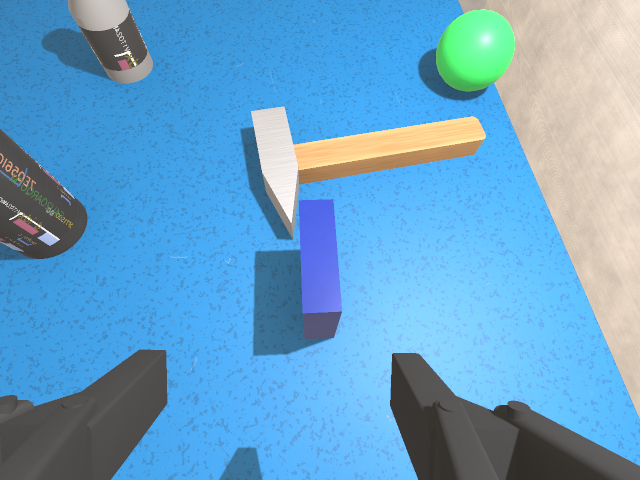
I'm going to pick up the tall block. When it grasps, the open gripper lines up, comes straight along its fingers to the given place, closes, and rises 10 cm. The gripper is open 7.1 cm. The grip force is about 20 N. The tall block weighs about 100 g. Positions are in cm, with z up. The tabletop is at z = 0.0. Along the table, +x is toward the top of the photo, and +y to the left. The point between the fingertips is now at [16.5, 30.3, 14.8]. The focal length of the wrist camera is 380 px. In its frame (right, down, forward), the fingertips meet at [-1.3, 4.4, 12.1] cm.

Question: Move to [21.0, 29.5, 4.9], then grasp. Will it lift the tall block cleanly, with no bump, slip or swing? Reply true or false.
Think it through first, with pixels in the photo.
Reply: Open fingertips: [248, 312] and [366, 314]
Their height above the table: 4.9 cm
Way in: clear.
The fingers overlap it by 2.8 cm from their tips.
Width at the pads: 2.1 cm
Once gripped, the pads press on it head-on.
Weight: about 100 g
Center of mass: [317, 275]
The pads can hold that.
Answer: true
